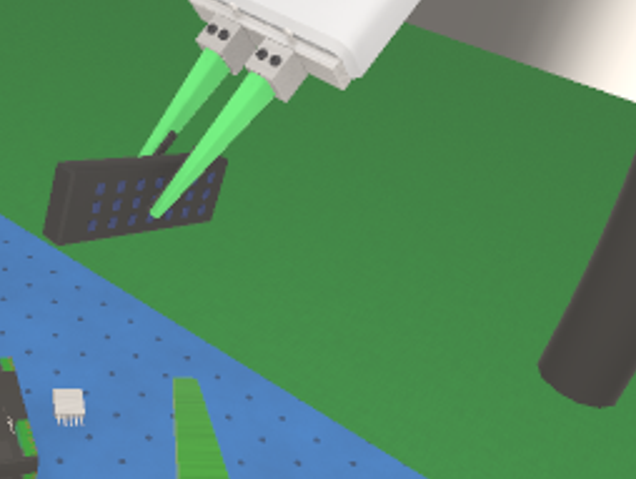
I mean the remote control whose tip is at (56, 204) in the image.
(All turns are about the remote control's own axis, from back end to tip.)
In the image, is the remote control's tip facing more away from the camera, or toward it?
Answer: Toward
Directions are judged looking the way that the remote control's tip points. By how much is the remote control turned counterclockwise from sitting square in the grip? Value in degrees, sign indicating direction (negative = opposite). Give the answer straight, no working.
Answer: -4
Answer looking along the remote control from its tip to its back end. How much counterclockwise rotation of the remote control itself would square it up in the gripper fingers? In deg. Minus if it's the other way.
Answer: -4
